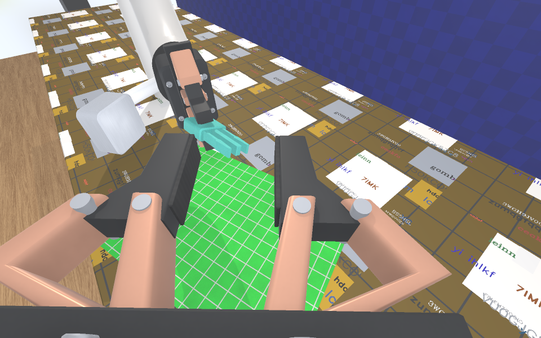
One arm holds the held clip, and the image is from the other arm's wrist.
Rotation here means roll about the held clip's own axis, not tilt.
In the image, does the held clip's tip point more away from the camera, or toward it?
toward
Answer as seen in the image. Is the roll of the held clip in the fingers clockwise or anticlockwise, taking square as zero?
clockwise
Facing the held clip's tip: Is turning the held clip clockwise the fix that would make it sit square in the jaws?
no
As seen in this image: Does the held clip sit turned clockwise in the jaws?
yes
